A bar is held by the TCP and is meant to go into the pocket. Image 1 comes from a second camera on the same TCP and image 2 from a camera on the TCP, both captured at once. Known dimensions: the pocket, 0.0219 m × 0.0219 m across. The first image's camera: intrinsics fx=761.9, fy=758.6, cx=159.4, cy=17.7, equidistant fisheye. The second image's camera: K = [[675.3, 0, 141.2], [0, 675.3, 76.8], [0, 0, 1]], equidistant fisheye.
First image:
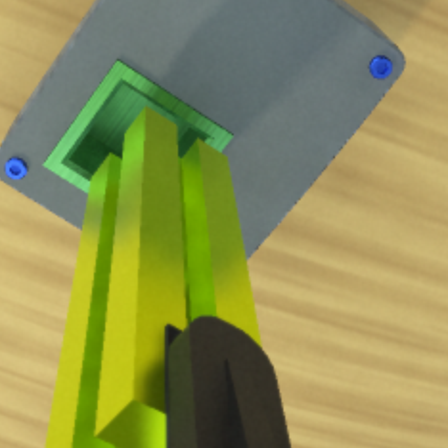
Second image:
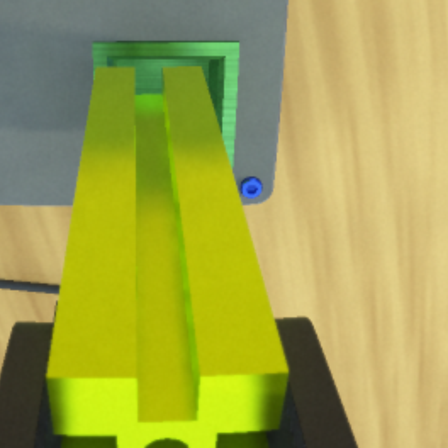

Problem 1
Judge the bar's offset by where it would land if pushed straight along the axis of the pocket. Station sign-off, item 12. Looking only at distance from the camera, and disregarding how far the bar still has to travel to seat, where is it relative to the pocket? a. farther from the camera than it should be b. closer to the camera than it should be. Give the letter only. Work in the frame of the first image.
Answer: b
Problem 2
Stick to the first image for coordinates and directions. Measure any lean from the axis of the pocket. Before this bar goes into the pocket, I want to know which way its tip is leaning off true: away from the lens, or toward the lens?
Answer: Toward the lens
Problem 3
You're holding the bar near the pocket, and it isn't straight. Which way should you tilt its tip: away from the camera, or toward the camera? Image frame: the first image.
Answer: away
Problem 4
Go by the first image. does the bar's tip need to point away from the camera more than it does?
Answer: yes
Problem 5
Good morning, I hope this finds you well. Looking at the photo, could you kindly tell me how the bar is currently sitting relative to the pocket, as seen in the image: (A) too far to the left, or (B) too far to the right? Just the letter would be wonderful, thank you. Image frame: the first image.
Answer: B
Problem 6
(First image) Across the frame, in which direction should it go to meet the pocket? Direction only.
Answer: left
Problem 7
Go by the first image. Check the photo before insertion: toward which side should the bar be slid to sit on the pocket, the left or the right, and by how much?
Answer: The left, 4.9 mm
